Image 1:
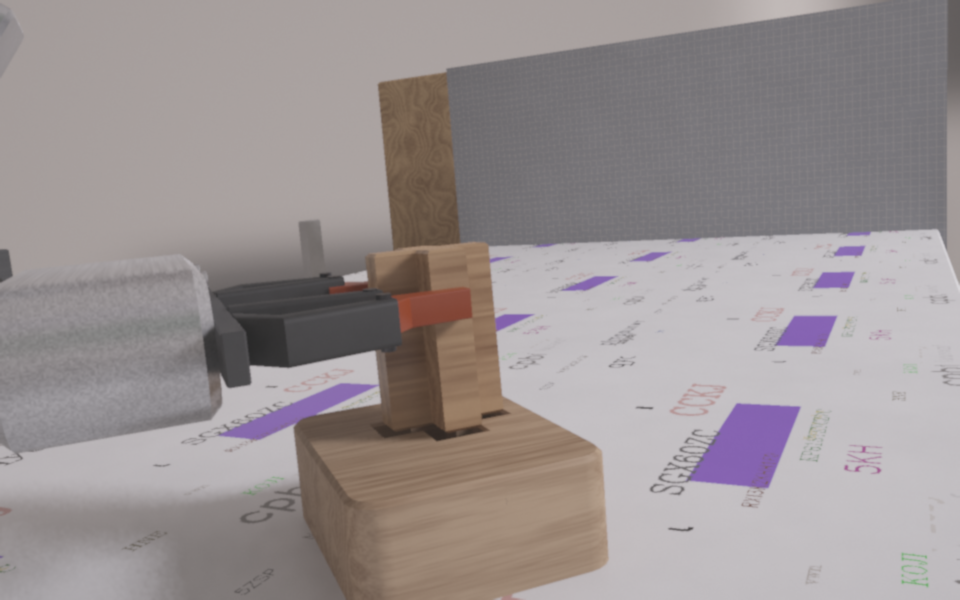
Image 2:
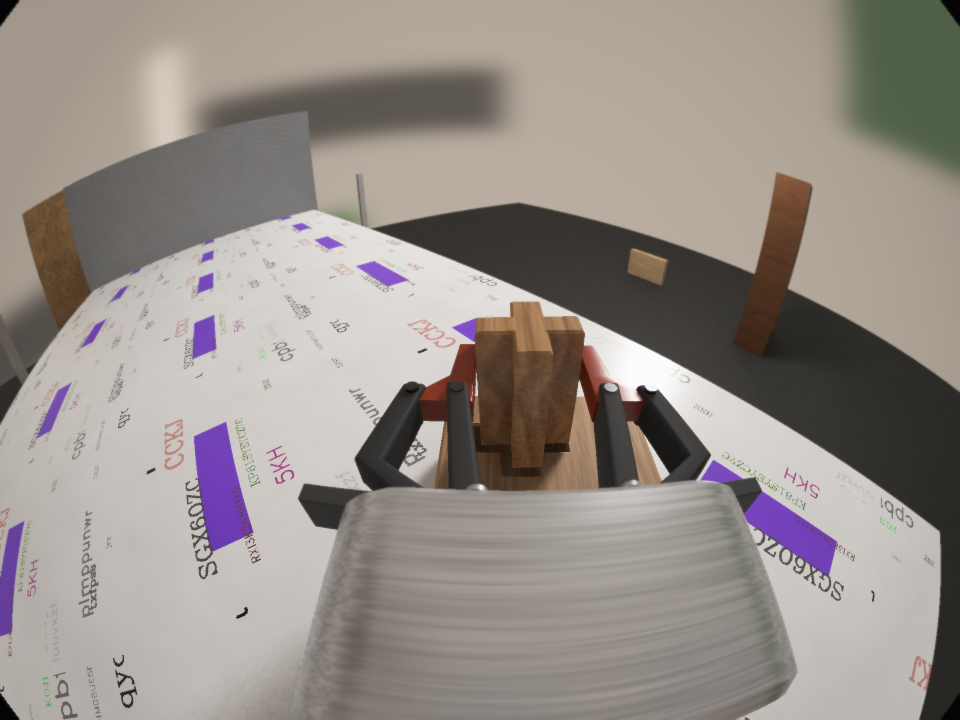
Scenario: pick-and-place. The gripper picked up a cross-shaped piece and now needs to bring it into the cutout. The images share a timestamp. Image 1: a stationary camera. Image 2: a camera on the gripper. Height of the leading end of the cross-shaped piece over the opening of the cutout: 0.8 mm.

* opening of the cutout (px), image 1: [440, 419]
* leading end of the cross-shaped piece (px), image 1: [443, 418]
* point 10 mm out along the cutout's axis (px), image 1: [437, 391]
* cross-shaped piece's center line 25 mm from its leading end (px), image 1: [436, 347]
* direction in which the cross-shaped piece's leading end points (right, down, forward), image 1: [0.09, 0.99, 0.11]
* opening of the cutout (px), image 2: [519, 437]
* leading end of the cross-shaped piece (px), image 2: [524, 435]
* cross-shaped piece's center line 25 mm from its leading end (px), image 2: [526, 394]
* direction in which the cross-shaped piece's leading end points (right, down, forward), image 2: [0.04, 0.83, 0.56]
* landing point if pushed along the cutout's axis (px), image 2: [524, 436]
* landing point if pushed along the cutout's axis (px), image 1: [444, 420]
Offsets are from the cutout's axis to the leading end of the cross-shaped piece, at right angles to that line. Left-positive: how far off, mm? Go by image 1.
-1 mm
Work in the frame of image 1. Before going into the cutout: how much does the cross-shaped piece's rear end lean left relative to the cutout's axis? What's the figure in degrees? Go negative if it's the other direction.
1
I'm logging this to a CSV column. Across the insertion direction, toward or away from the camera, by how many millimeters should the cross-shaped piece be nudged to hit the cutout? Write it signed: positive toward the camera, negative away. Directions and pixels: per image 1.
-2
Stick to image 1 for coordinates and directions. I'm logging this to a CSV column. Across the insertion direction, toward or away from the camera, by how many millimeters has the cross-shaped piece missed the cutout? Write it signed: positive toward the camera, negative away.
2
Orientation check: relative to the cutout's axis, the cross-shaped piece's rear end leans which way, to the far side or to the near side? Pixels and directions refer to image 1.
far side
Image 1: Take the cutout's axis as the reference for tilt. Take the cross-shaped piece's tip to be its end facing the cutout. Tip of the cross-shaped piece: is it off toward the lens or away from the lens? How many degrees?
Toward the lens, 2°
